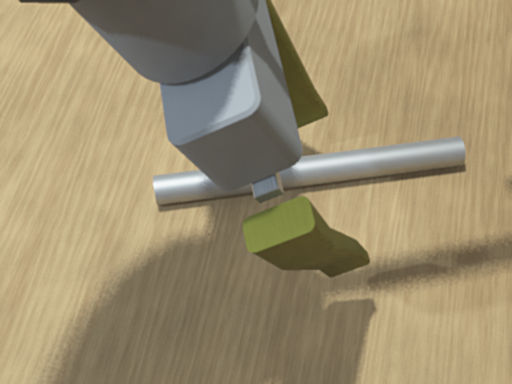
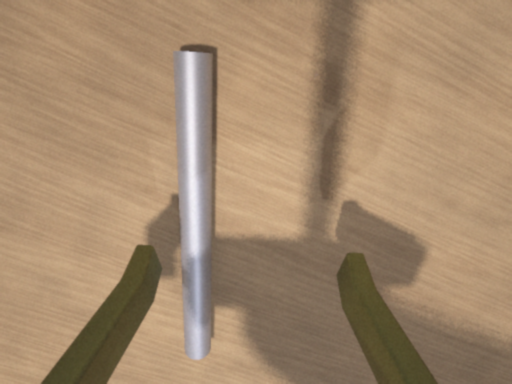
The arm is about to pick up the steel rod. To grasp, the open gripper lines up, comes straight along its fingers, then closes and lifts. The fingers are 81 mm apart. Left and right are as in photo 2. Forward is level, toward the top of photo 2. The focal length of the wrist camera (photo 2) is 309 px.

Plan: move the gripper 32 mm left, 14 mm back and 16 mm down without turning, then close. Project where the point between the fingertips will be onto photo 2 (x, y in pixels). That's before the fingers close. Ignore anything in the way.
[188, 265]

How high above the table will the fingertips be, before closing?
19 mm

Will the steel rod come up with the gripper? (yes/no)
no

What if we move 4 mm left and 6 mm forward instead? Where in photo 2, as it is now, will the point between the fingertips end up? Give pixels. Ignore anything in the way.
[239, 250]

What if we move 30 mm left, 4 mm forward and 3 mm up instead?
[178, 257]

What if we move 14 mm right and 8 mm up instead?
[282, 273]

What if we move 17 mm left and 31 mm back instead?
[216, 314]
